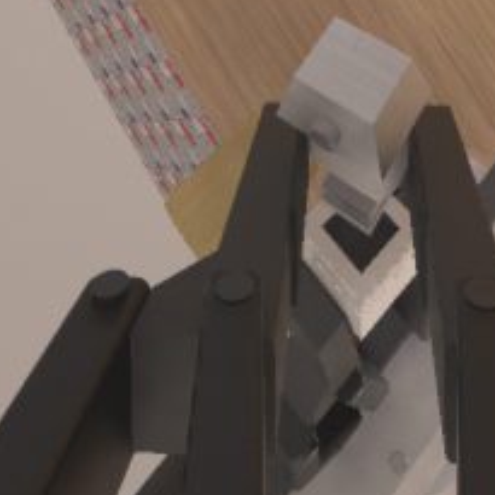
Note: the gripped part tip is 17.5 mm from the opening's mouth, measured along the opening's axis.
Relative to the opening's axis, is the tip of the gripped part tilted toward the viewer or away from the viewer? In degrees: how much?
Toward, 3°

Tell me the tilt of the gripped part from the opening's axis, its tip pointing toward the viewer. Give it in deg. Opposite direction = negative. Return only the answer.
3

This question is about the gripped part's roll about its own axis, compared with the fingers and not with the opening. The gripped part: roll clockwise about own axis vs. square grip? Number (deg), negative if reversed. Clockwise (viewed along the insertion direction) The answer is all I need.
32

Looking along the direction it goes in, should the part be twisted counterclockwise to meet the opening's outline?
No.

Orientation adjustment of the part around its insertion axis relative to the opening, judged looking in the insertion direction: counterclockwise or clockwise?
clockwise

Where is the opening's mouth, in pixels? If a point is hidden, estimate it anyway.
(360, 227)

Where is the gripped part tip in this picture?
(360, 196)

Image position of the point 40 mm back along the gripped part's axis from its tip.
(353, 79)

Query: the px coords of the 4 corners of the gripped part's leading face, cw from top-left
(352, 159), (394, 187), (369, 234), (325, 204)

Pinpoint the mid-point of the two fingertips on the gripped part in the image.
(357, 142)

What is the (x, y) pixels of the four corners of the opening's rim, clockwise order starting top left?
(360, 184), (400, 228), (361, 274), (321, 226)

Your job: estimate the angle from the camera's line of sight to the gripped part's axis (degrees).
23°

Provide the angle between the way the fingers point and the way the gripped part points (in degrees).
57°

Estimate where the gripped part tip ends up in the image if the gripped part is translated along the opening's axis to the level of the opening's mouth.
(360, 230)

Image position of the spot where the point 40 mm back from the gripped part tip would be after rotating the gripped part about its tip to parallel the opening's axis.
(360, 93)
